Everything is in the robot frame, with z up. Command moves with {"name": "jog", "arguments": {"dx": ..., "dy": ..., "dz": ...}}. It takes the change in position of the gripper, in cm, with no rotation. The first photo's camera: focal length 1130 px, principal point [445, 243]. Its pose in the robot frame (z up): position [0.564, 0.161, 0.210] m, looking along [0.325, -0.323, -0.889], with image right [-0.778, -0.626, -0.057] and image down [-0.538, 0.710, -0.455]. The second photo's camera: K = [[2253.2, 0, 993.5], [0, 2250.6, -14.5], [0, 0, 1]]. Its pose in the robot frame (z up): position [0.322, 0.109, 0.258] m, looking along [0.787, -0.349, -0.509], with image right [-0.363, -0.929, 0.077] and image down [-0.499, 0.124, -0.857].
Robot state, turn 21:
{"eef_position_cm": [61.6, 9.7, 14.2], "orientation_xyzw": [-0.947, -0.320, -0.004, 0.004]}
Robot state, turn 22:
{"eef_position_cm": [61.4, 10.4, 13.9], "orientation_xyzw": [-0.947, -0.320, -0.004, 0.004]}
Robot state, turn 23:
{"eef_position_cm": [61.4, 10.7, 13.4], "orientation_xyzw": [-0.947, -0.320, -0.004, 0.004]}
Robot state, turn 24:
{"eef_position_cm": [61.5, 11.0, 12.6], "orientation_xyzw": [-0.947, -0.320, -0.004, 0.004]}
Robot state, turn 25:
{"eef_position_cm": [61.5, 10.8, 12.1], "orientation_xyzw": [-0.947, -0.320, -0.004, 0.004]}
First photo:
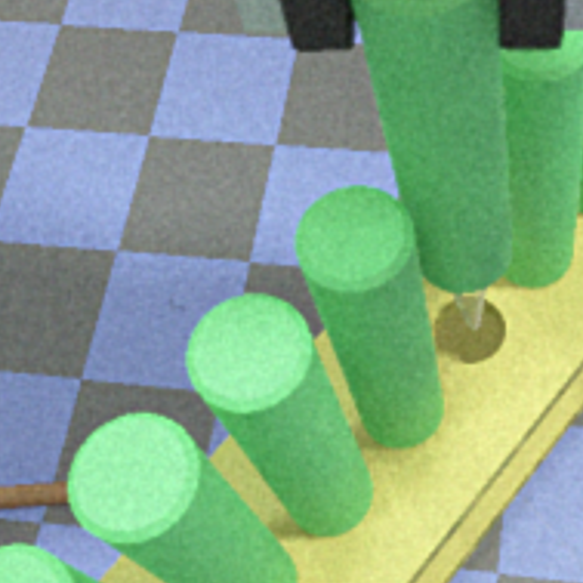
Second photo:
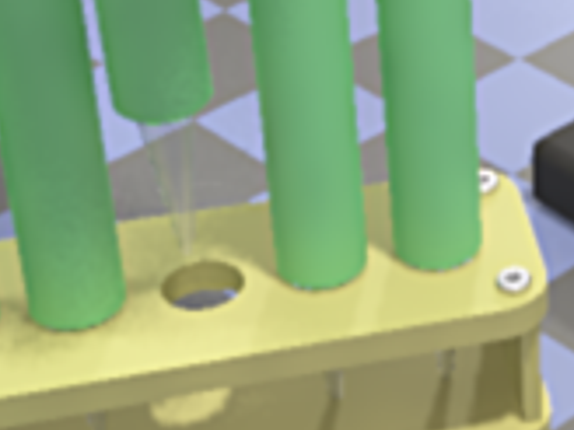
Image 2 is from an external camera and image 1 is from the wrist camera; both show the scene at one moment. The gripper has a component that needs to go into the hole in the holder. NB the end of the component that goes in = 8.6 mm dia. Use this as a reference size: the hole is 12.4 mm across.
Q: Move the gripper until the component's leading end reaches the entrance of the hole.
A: {"name": "jog", "arguments": {"dx": 0.3, "dy": -0.2, "dz": -0.9}}
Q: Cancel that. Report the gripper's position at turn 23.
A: [61.4, 10.7, 13.4]
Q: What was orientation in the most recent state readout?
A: [-0.947, -0.320, -0.004, 0.004]
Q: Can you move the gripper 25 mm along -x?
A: {"name": "jog", "arguments": {"dx": -2.5, "dy": 0.0, "dz": 0.0}}
